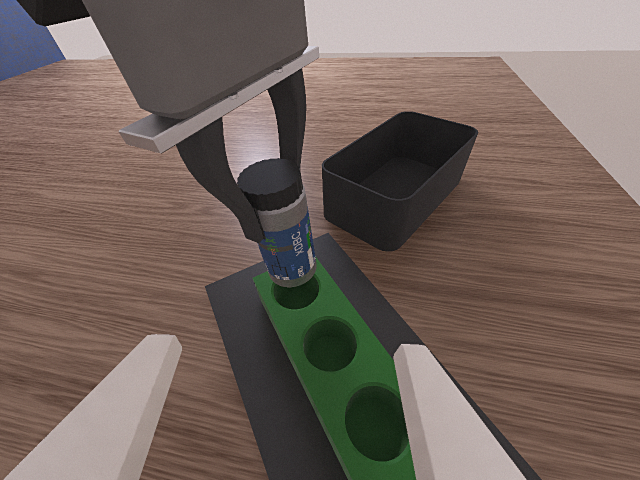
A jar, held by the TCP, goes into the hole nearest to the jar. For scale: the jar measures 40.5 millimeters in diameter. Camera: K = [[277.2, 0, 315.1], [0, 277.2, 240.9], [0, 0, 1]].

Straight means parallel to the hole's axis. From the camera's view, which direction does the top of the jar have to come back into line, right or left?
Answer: Right
